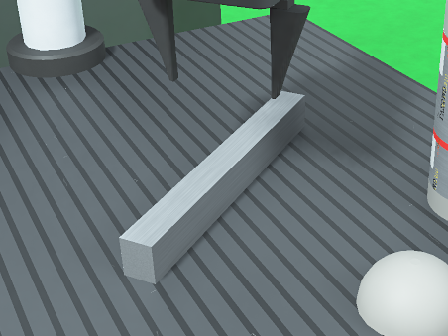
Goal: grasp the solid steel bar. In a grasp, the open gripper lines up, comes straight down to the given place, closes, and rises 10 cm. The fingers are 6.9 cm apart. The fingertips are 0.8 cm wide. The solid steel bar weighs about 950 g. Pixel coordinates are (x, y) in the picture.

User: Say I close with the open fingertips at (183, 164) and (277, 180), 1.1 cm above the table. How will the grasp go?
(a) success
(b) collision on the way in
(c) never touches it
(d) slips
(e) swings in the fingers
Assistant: a
